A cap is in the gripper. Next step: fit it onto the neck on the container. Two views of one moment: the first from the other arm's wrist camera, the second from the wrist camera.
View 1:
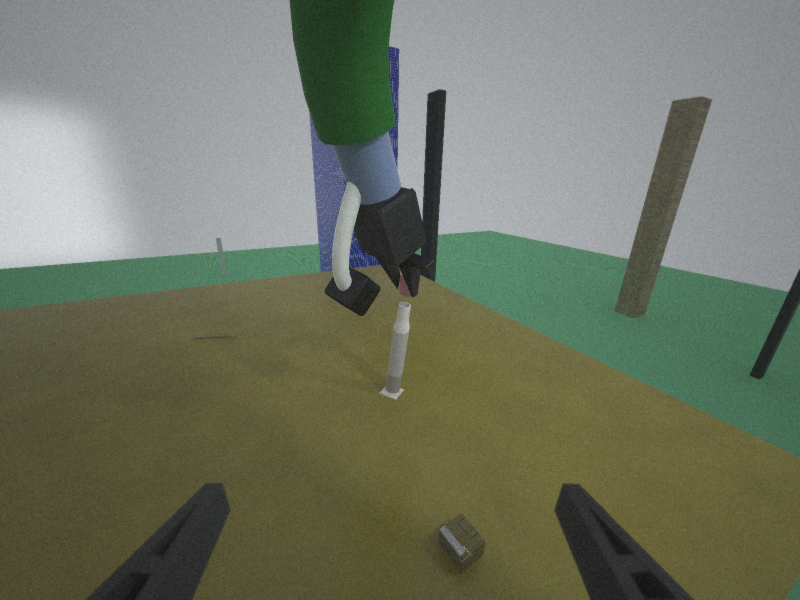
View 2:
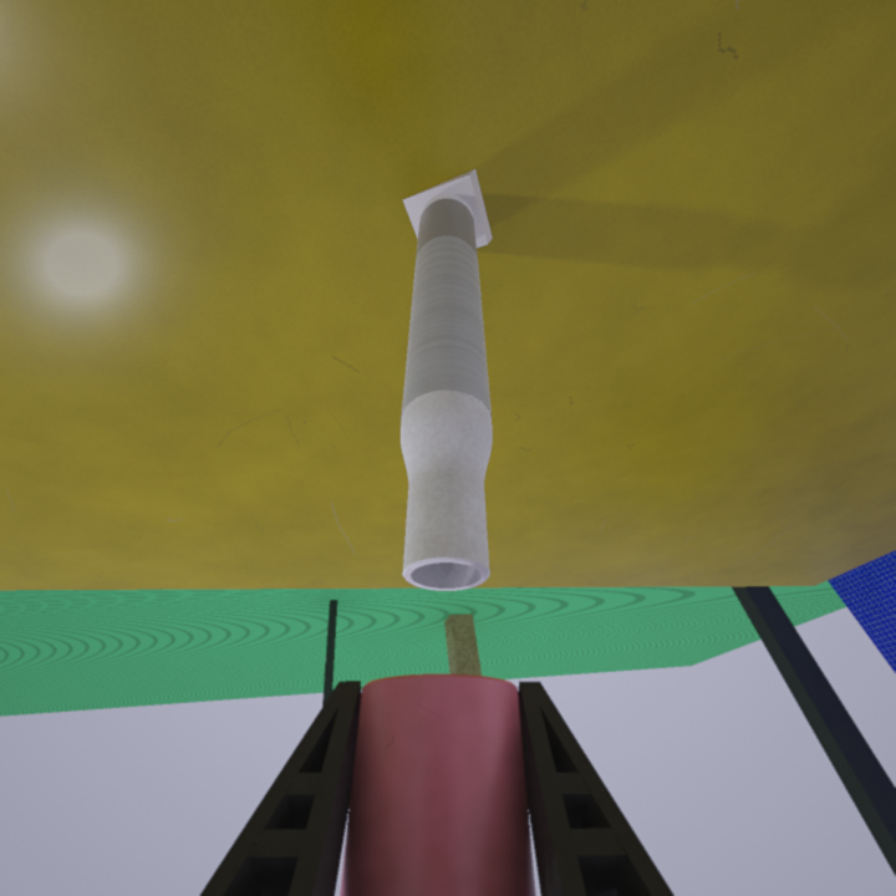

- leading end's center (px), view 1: [407, 292]
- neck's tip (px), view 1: [404, 304]
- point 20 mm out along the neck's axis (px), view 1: [407, 287]
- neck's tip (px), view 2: [446, 576]
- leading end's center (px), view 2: [440, 687]
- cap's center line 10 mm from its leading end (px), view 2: [439, 788]
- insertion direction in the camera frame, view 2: [0.00, -0.79, 0.61]
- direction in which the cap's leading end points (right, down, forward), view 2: [0.00, -0.79, 0.61]
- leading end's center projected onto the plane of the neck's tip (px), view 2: [441, 576]
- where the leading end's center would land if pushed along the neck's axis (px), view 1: [405, 305]
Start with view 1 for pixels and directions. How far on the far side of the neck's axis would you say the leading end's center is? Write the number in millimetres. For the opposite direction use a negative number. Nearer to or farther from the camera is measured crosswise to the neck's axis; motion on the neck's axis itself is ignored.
-0.5
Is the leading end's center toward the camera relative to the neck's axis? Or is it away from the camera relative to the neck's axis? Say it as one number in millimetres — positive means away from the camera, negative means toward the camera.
-0.5
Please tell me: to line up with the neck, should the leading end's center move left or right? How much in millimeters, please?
0.6 mm left
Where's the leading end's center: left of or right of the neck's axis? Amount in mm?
0.6 mm right
